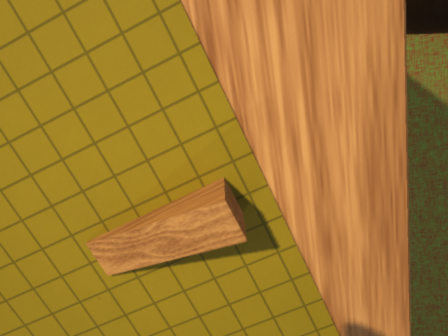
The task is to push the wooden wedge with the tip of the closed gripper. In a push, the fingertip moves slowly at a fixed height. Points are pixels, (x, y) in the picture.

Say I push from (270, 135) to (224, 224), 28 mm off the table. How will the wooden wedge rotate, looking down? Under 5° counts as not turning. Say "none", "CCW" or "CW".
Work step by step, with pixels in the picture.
In the picture, it goes mostly down.
The center of mass is at (181, 227). Projected to the push's height, it's at (178, 241).
The push's line passes right of the center of mass.
Pushing down, right of the center of mass, turns it clockwise.
Answer: CW
